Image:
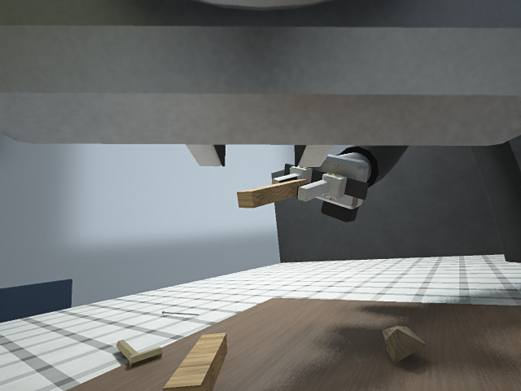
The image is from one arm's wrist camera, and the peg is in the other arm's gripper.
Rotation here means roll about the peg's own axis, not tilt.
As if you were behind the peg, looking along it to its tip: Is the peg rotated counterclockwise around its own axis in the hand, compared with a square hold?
no
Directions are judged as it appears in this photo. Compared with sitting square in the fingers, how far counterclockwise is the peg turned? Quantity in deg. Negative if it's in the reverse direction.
+17
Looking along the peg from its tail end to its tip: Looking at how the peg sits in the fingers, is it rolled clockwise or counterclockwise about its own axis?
clockwise
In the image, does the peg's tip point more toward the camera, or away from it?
toward
